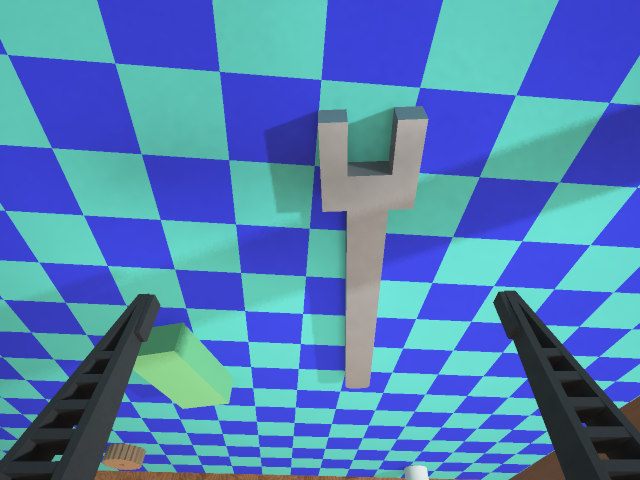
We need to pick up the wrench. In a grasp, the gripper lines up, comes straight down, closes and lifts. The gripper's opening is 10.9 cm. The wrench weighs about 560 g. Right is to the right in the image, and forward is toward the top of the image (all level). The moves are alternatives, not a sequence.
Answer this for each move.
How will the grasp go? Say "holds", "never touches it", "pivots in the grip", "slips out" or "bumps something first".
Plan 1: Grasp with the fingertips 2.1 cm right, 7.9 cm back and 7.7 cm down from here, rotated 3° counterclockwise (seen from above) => holds
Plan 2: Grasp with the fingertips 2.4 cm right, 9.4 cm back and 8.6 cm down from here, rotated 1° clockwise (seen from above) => bumps something first
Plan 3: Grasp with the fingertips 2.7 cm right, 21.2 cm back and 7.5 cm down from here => pivots in the grip
